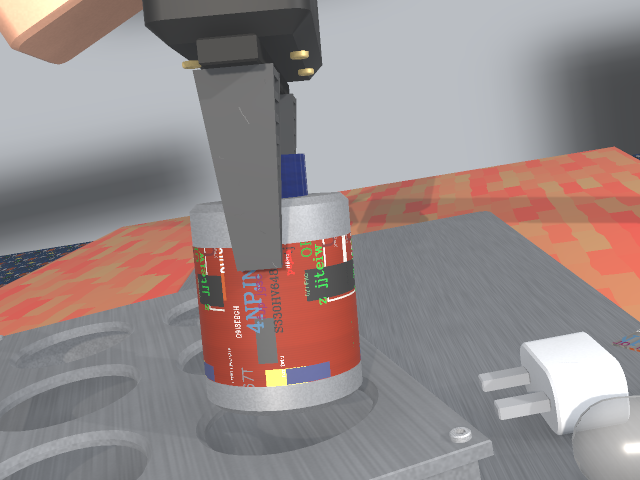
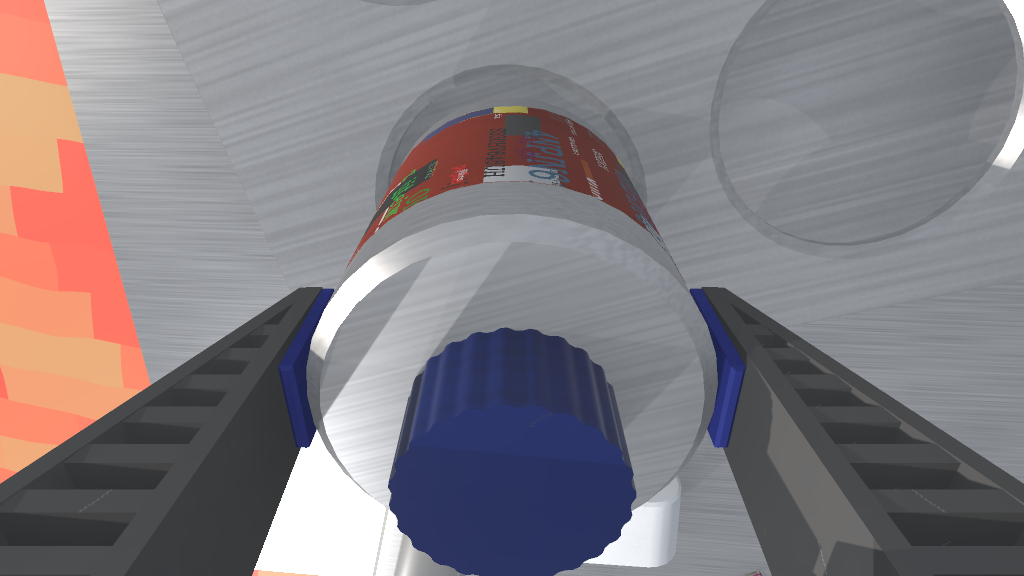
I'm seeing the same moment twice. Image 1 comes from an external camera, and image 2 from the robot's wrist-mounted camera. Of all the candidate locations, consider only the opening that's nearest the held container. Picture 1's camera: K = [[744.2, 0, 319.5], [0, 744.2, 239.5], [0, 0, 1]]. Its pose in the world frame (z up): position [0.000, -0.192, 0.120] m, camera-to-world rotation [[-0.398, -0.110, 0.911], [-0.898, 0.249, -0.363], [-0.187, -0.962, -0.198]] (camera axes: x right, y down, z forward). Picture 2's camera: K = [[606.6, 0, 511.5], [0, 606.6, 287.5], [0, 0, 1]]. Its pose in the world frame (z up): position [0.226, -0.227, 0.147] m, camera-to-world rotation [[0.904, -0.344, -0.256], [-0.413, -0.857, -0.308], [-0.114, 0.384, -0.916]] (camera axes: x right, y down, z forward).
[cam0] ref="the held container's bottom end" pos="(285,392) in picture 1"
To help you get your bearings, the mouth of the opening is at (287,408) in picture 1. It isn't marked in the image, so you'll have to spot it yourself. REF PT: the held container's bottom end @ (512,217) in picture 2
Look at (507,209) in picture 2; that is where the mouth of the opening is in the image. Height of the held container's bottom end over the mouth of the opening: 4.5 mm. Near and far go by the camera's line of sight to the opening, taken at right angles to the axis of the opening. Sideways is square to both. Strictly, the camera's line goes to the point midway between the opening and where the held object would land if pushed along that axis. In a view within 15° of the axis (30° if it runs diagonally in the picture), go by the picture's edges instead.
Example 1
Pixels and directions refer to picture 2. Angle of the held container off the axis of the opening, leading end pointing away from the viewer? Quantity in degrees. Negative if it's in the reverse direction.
-3
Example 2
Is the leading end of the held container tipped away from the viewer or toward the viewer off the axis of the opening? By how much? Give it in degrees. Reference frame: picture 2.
toward, 3°
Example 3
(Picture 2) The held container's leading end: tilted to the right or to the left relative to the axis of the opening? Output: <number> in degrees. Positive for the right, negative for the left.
-8
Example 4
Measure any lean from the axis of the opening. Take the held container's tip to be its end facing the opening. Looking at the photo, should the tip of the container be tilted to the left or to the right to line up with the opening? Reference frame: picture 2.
To the right.
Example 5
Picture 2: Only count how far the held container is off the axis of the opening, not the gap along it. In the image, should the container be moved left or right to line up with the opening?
Left
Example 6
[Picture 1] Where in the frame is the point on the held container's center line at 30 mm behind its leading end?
(276,293)
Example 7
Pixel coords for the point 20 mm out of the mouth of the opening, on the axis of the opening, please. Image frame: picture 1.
(273,345)
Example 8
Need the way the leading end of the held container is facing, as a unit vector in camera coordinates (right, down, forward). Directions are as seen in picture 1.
[0.08, 0.99, 0.09]
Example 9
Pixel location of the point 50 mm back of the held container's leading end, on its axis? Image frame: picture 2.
(512,372)
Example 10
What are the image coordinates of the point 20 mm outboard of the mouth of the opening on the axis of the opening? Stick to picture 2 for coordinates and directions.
(493,240)
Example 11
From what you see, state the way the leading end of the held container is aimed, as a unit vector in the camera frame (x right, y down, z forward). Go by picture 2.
[0.00, -0.48, 0.88]
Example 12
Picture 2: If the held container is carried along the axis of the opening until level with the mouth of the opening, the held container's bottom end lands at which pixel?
(514,211)
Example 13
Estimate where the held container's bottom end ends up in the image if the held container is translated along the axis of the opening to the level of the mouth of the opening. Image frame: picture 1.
(288,406)
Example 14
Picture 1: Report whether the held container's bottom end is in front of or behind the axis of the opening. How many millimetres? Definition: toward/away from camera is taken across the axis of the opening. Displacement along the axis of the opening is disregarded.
behind, 1.3 mm
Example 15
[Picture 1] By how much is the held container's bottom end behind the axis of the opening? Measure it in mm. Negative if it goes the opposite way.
1.3
